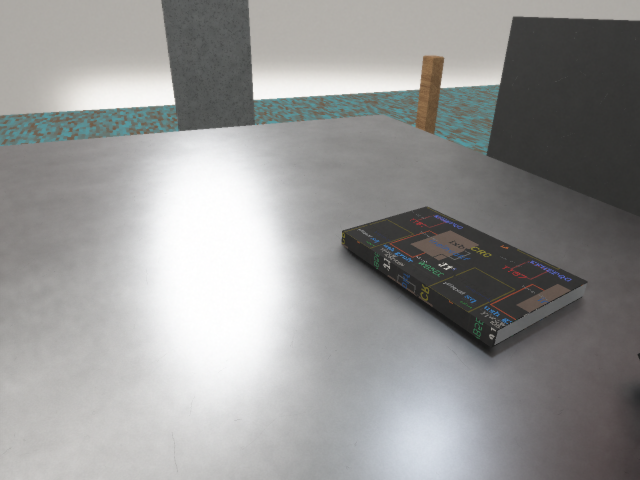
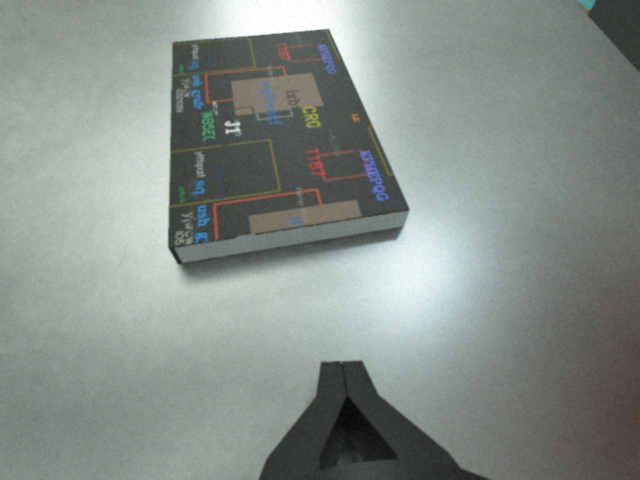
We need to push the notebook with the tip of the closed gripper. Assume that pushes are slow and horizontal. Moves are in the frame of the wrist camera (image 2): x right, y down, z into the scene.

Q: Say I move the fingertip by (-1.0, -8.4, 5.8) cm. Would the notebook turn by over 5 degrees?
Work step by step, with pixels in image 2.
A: The push goes from (341, 378) to (314, 155).
In image 2, it goes mostly up.
The center of mass is at (270, 120).
The push's line passes right of the center of mass.
Pushing up, right of the center of mass, turns it counterclockwise.
Answer: Yes.
